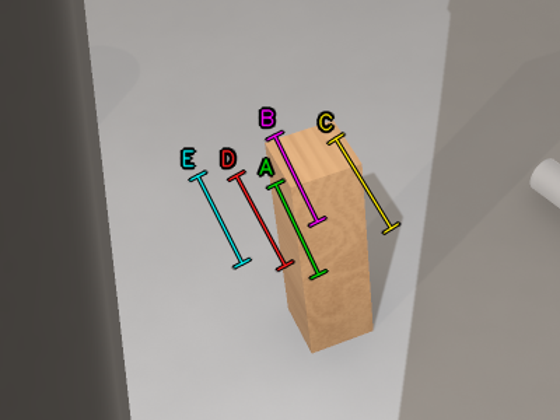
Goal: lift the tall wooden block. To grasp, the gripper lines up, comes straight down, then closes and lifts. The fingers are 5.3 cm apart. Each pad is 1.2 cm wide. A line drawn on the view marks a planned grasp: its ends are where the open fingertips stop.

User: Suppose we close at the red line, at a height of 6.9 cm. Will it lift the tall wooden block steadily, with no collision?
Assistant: No
